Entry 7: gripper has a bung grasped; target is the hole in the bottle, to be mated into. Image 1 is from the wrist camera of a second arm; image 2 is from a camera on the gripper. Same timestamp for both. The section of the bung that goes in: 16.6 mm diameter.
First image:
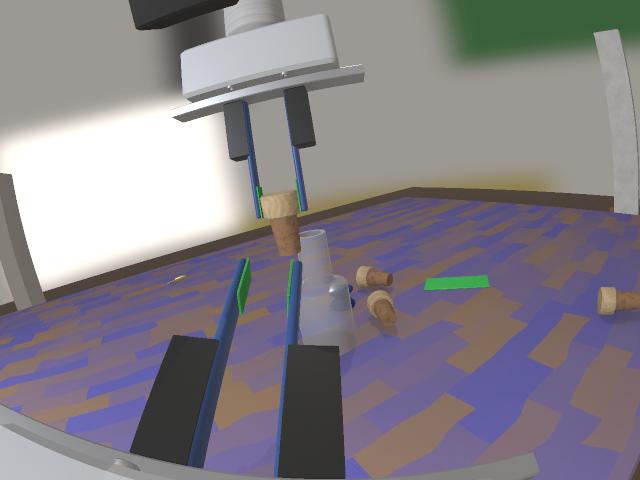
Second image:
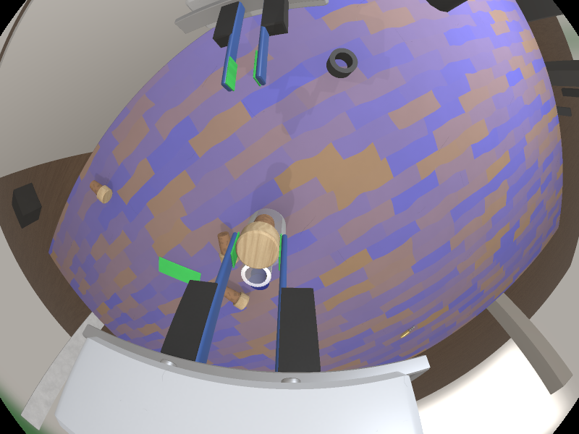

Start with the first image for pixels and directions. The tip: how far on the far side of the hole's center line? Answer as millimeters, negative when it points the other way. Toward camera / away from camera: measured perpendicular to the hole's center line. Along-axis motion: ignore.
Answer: -42
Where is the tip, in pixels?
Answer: (290, 252)
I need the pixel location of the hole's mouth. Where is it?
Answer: (309, 233)
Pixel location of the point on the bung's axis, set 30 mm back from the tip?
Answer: (280, 205)
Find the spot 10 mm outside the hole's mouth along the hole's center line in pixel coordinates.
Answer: (307, 220)
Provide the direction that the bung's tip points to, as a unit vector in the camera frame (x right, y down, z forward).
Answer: [0.18, 0.96, 0.23]
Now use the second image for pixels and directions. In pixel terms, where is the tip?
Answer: (264, 223)
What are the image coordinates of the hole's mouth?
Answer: (255, 275)
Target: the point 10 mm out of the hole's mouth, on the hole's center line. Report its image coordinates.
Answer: (254, 283)
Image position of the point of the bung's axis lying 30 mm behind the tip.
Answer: (258, 244)
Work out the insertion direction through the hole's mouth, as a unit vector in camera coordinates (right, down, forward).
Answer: [0.00, -0.36, 0.93]
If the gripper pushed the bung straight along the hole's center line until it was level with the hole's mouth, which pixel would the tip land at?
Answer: (264, 223)
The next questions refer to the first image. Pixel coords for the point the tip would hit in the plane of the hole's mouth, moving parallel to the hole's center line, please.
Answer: (290, 252)
